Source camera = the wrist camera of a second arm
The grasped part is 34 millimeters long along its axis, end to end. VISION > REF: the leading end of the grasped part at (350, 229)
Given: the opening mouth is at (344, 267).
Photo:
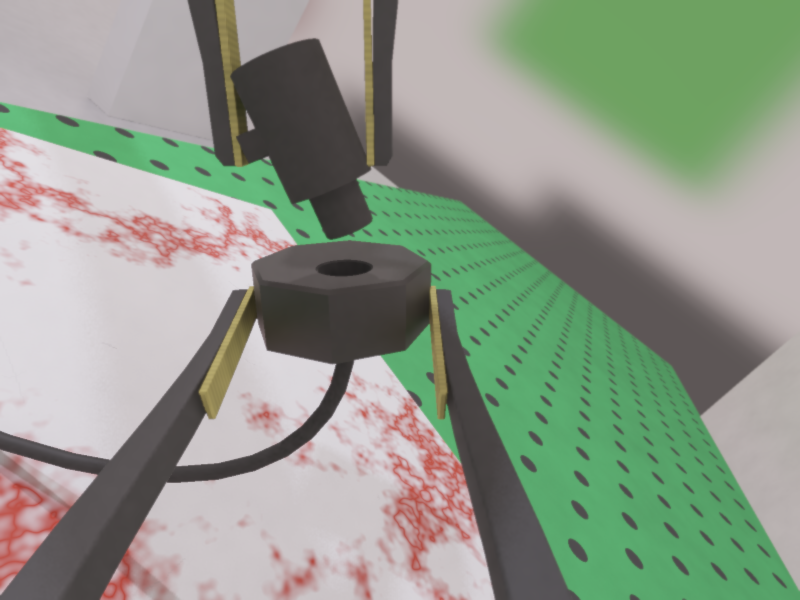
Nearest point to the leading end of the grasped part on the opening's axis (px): (342, 225)

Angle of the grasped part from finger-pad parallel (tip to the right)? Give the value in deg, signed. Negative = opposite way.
22
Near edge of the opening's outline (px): (344, 275)

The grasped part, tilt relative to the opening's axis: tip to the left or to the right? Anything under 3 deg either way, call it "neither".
Right

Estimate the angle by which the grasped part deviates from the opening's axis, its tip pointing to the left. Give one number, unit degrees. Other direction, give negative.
-21
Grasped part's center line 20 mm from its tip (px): (308, 135)

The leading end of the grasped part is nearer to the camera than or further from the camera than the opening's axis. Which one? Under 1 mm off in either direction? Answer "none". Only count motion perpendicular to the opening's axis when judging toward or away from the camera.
Nearer

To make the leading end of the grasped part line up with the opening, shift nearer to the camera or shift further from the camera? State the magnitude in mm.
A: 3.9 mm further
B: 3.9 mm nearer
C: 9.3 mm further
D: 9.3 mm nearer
A
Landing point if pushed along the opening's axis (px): (352, 272)
